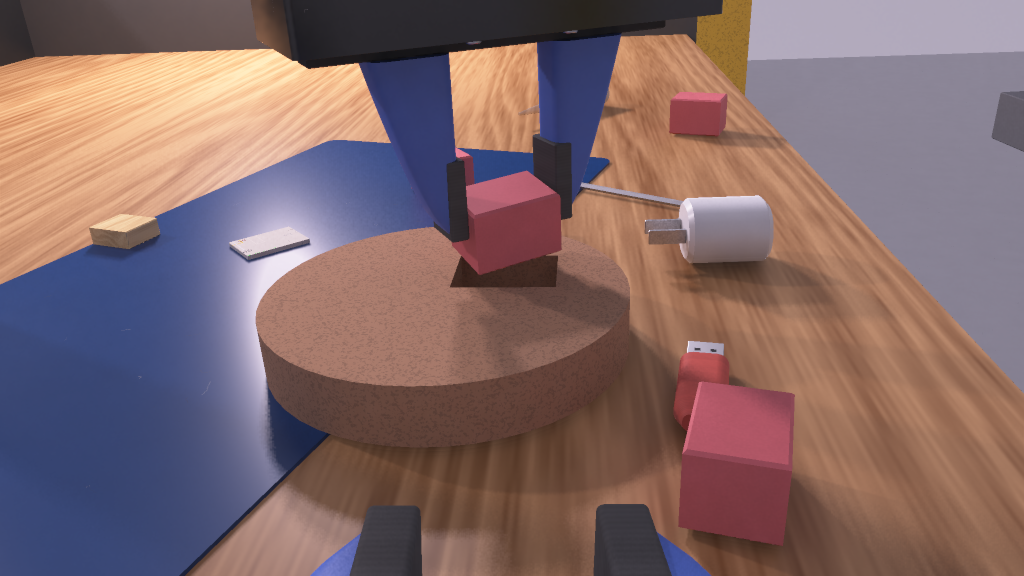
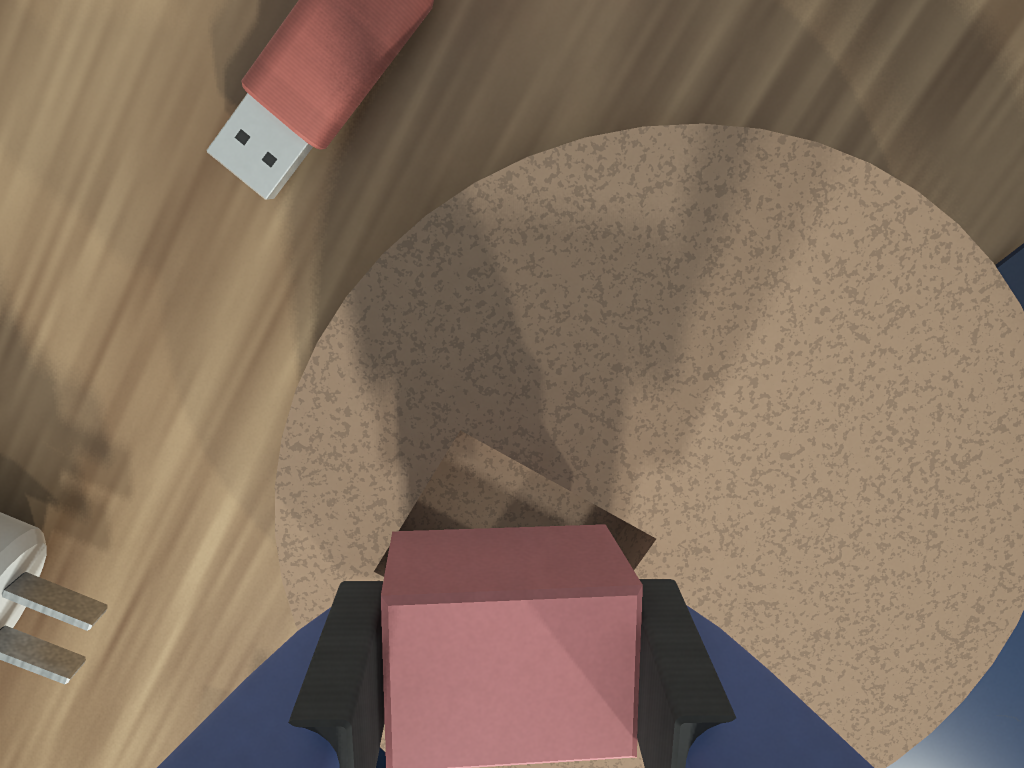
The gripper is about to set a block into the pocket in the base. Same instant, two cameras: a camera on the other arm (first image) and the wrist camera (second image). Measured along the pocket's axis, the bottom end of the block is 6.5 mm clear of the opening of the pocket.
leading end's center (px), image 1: (506,249)
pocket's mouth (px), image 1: (505,270)
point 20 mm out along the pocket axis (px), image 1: (503,220)
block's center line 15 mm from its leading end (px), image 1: (503,214)
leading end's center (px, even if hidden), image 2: (499,599)
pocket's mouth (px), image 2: (514,555)
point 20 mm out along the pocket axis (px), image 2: (518,624)
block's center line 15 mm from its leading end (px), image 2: (508,647)
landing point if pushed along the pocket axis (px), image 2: (499,578)
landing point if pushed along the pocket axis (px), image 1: (507,265)

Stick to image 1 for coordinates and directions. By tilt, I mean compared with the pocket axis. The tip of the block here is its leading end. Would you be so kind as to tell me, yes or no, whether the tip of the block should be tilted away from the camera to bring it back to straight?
No

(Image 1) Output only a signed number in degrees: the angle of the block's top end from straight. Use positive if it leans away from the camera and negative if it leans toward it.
-7

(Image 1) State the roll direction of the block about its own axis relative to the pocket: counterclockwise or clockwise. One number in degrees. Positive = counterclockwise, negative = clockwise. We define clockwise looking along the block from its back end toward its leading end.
+31

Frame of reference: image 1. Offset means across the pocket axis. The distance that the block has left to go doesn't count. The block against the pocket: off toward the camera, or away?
away

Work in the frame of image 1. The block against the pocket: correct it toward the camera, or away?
toward the camera

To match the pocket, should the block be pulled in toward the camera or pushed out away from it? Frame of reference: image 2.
Pulled in

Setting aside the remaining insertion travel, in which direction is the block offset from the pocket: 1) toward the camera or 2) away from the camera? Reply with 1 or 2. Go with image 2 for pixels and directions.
2

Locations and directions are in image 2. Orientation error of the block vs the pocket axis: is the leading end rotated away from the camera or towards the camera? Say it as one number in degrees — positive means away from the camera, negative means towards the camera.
+6
